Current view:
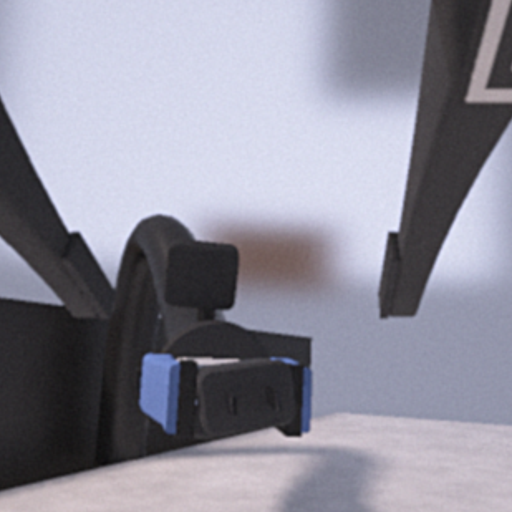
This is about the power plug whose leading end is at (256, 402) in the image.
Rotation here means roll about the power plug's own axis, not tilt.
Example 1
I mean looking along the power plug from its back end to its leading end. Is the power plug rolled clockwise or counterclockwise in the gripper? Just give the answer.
clockwise
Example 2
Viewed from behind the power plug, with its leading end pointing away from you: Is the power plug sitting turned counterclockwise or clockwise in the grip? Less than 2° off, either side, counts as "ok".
clockwise
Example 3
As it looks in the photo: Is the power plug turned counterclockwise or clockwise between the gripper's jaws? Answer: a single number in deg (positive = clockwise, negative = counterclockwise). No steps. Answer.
-10
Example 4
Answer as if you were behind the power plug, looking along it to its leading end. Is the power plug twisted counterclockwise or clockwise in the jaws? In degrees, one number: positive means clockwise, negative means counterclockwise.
10
